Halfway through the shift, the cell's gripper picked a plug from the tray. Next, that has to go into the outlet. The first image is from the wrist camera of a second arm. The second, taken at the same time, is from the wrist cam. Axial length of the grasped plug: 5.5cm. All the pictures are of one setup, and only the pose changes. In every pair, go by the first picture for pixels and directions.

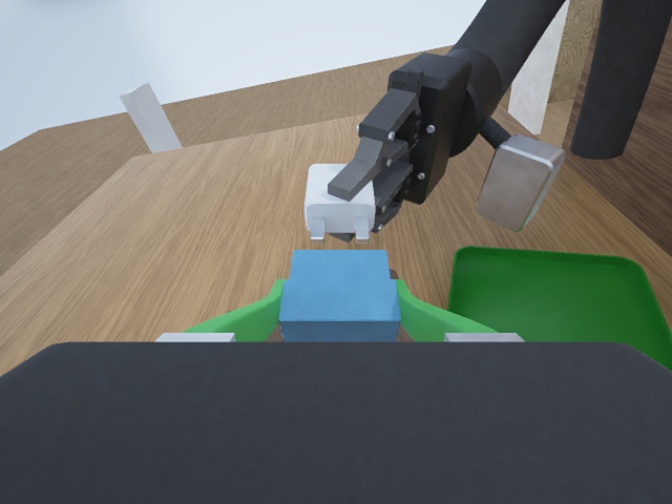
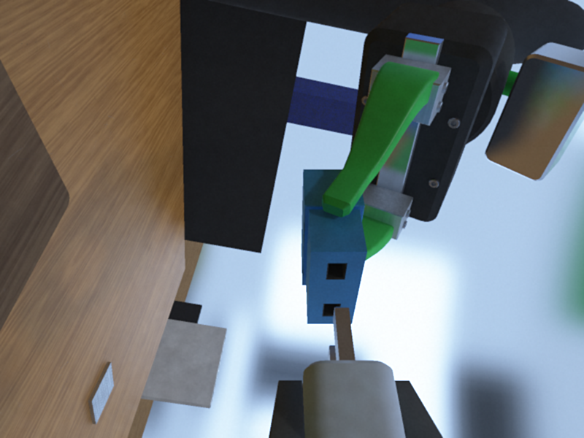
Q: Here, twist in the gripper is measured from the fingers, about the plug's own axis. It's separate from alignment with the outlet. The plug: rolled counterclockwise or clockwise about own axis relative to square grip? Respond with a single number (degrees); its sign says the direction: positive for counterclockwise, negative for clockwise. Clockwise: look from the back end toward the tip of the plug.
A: 0

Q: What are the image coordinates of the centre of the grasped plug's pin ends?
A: [339, 241]

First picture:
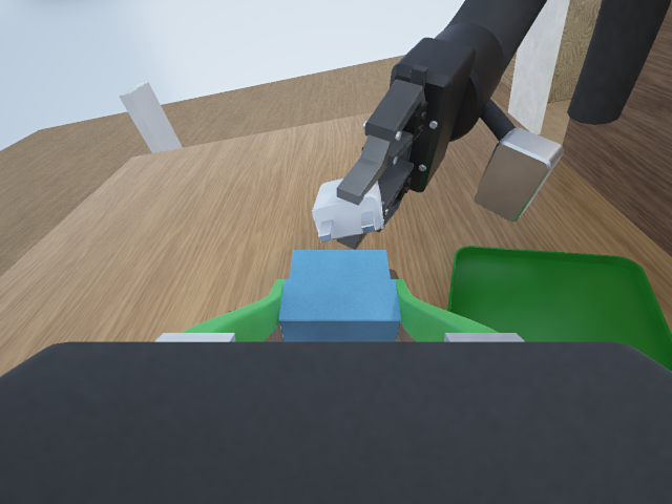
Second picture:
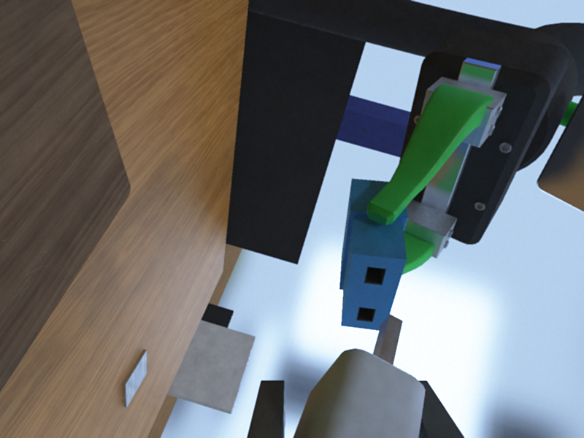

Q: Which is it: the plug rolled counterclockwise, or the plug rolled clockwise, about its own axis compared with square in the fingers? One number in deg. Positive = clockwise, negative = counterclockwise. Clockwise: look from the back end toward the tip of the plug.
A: 17

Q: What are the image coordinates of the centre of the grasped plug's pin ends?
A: [346, 233]

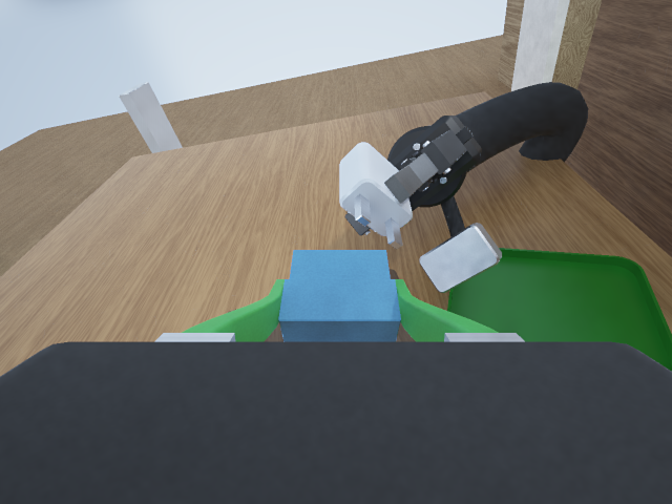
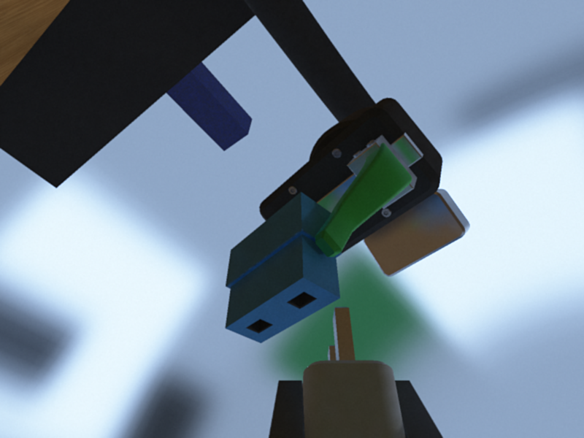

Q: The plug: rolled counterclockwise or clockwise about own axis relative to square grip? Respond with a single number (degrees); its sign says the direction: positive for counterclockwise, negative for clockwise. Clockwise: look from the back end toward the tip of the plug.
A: 0

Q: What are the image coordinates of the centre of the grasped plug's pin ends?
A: [380, 233]

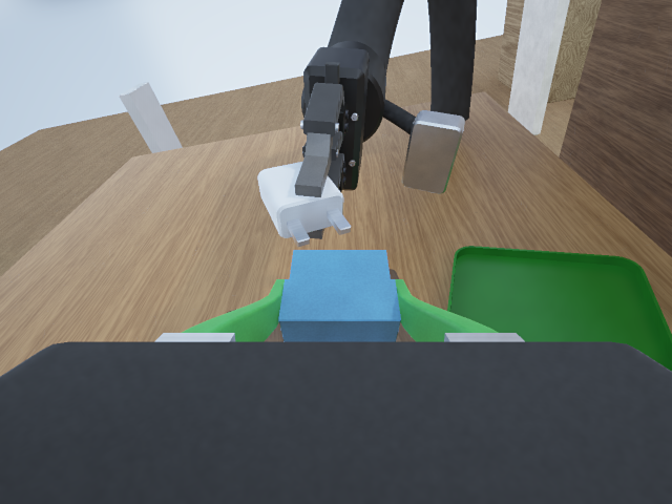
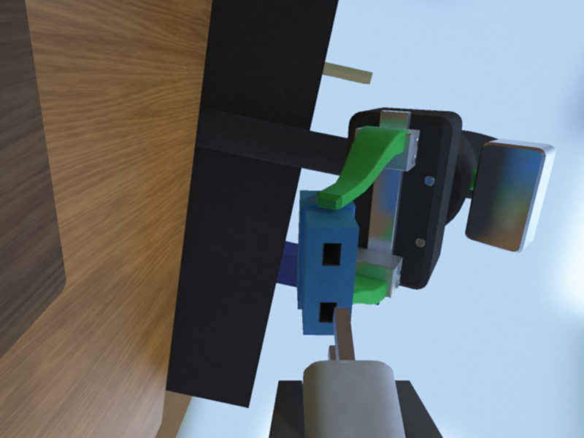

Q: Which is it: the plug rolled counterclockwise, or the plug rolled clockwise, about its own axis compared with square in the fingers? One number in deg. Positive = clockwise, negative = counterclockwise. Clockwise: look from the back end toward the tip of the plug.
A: 0

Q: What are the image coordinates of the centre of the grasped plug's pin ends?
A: [325, 237]
